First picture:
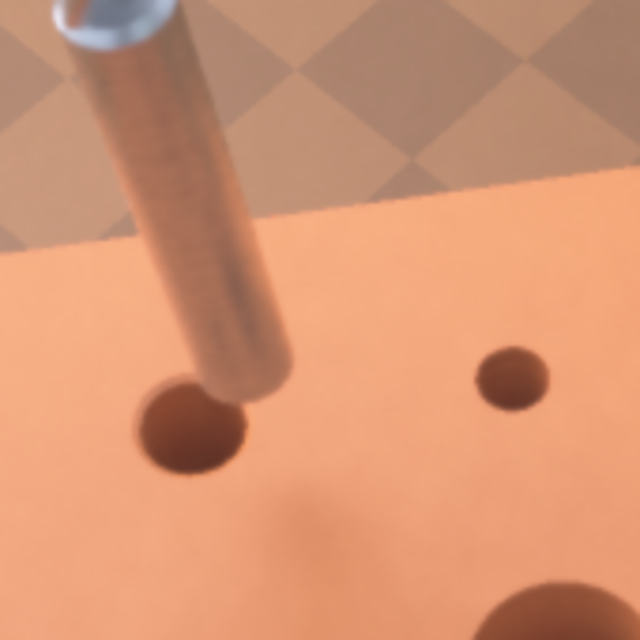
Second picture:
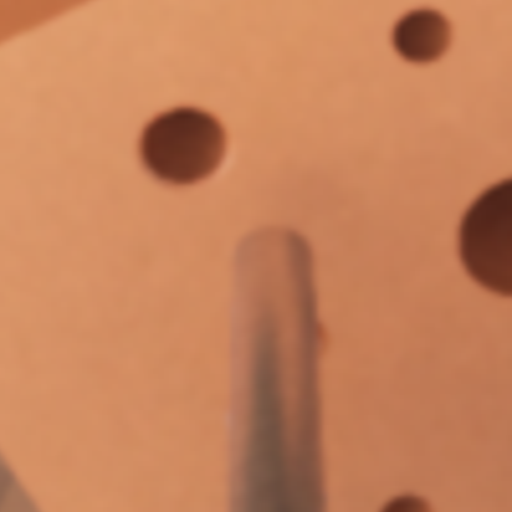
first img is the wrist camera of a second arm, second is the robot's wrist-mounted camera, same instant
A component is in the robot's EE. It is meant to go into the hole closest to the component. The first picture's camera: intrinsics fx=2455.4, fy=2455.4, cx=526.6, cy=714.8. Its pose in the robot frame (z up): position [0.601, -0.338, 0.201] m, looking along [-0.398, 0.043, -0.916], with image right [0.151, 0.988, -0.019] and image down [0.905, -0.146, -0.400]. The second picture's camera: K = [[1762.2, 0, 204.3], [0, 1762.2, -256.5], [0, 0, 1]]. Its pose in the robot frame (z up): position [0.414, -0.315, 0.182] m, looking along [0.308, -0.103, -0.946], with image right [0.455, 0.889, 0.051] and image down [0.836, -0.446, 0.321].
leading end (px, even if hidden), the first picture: [246, 367]
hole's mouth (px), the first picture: [192, 424]
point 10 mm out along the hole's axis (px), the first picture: [173, 356]
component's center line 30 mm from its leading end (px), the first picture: [150, 99]
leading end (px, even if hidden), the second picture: [273, 255]
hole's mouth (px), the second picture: [185, 149]
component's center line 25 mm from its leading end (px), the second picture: [276, 451]
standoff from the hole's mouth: 15.0 mm
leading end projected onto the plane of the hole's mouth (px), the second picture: [260, 163]
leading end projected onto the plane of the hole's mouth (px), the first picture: [270, 469]

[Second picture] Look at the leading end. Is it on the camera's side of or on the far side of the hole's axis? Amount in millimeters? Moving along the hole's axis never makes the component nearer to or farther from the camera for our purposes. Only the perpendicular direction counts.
far side, 2.6 mm

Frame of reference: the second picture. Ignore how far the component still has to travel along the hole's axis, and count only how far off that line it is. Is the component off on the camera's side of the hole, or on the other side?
the other side

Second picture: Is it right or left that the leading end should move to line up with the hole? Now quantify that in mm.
left, 7.1 mm

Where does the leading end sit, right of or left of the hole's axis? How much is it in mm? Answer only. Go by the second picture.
right, 7.1 mm

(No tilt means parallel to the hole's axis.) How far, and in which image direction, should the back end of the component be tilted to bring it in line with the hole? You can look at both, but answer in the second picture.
5° to the right

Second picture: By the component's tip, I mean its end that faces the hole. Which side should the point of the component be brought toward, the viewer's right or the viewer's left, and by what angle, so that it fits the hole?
The viewer's left, 5°

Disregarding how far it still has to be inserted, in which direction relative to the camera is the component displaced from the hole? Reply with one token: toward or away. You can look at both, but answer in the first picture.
toward
